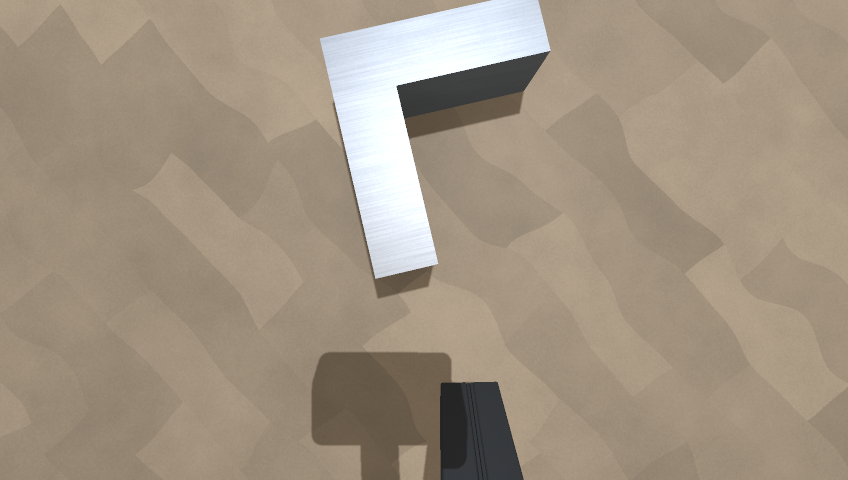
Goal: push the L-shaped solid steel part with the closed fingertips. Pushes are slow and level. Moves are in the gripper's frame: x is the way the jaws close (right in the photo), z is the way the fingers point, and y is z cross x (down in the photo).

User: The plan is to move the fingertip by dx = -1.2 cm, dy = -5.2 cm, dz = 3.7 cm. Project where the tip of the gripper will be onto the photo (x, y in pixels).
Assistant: (434, 217)

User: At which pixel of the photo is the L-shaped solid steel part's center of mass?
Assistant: (414, 122)

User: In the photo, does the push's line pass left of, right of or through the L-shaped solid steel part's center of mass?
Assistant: Through it

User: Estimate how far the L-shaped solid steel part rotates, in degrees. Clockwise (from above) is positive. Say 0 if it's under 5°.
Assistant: 0
